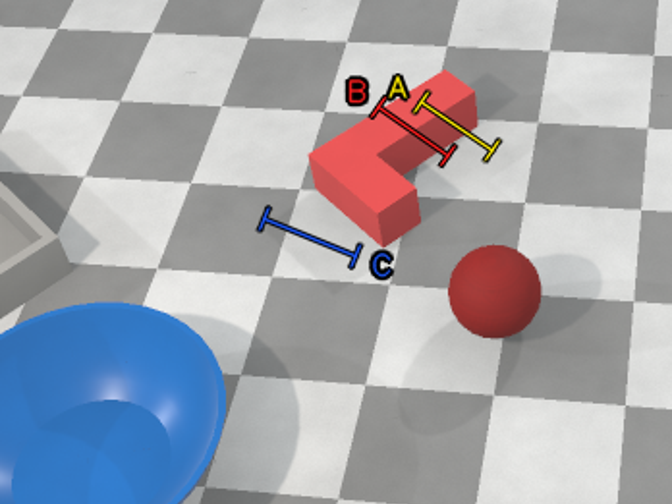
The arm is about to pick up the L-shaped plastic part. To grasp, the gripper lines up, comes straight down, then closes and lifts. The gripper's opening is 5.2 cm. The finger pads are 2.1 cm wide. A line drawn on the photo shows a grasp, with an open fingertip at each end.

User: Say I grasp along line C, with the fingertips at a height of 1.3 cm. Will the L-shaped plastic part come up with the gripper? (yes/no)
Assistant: no
